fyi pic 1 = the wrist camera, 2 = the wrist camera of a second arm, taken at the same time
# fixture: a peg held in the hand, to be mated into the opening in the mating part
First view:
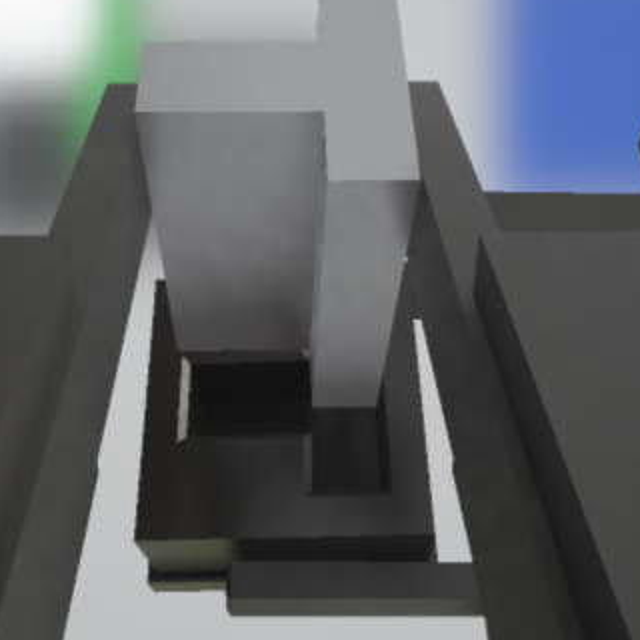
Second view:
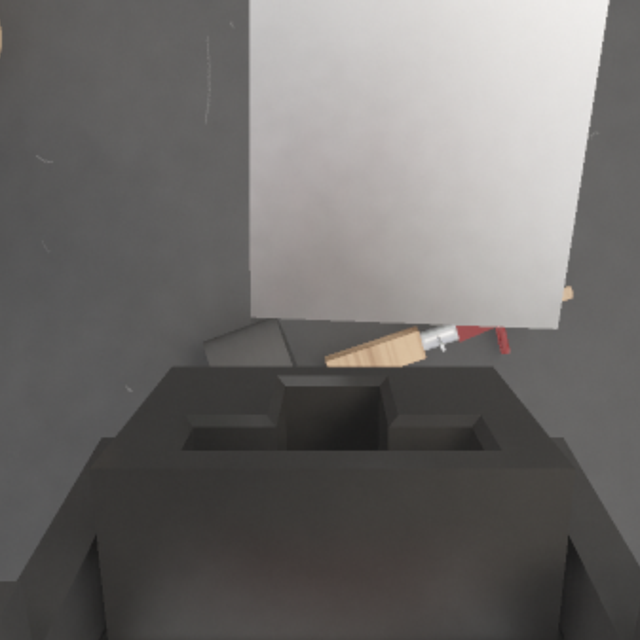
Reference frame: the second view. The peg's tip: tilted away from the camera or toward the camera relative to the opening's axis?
away
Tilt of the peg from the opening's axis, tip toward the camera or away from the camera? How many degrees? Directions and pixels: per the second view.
away, 5 degrees
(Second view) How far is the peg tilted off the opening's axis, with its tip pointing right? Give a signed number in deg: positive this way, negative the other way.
-2
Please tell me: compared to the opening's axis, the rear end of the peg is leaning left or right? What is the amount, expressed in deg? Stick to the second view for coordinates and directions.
right, 2 degrees
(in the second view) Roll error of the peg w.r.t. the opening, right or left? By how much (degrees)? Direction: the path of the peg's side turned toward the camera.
0 degrees
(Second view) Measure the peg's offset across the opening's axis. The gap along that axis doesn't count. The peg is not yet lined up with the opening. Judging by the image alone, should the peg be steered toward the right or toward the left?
Toward the left
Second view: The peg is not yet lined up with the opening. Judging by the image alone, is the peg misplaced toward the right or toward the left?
Toward the right
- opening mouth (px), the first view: (281, 393)
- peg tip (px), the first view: (274, 318)
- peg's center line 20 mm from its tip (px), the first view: (274, 237)
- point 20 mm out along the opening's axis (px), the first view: (269, 332)
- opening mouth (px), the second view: (332, 407)
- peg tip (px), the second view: (394, 290)
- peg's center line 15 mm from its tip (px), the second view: (405, 124)
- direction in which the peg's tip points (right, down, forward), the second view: [-0.04, 0.89, 0.45]
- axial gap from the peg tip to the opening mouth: 11.8 mm
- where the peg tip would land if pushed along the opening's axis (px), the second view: (391, 407)
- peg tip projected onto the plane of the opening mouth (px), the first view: (281, 355)
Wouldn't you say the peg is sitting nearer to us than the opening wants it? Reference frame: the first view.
No
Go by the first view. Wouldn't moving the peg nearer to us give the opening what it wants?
Yes
